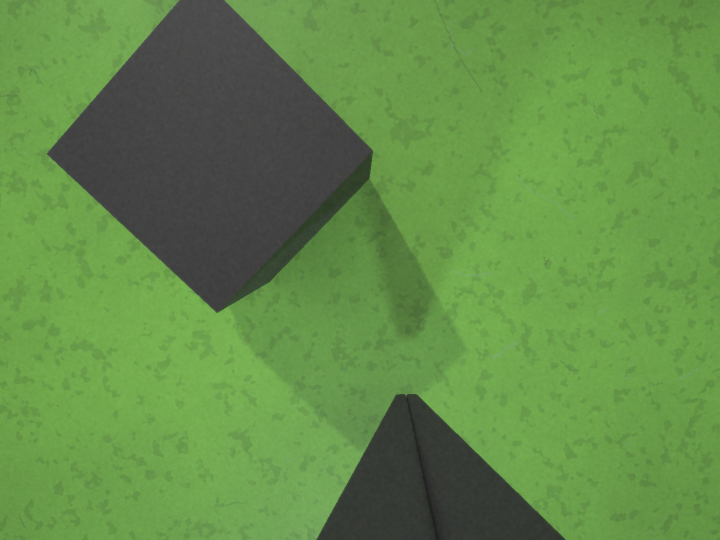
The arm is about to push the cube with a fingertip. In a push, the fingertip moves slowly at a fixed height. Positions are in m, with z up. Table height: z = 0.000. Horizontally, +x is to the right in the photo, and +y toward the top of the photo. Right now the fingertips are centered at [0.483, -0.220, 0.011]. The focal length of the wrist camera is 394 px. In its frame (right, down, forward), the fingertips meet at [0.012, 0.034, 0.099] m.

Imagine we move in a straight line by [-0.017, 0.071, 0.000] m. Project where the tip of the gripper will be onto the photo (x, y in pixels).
[334, 110]

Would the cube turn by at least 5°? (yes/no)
yes

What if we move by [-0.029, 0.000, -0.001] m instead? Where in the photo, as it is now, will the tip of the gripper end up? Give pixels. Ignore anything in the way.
[289, 401]
